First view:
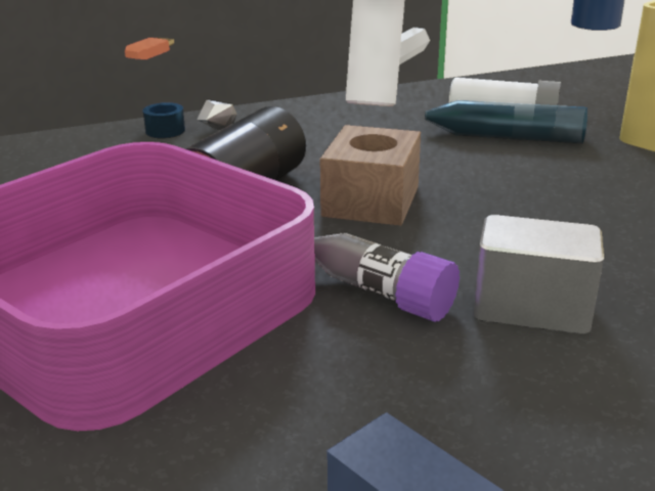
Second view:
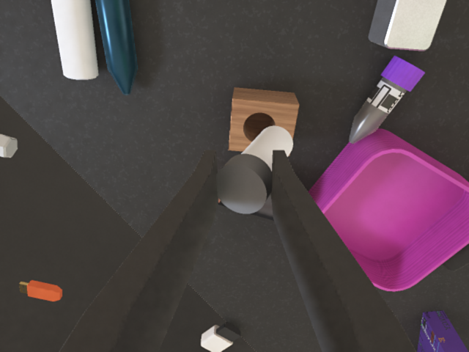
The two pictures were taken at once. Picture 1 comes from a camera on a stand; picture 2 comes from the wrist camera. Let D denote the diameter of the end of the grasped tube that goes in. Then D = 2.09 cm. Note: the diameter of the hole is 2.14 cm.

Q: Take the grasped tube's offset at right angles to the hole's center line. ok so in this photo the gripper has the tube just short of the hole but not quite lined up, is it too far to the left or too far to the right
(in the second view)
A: too far to the right
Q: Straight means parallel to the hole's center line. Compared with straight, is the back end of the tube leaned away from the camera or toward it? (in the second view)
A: Toward the camera
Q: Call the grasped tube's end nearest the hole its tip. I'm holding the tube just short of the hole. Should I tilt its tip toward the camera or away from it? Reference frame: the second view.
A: Toward the camera.
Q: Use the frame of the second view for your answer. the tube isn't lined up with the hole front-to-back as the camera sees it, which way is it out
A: back, away from the camera
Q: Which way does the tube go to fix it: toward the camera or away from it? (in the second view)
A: Toward the camera, 2 mm.
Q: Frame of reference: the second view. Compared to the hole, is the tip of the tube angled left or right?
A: Right.
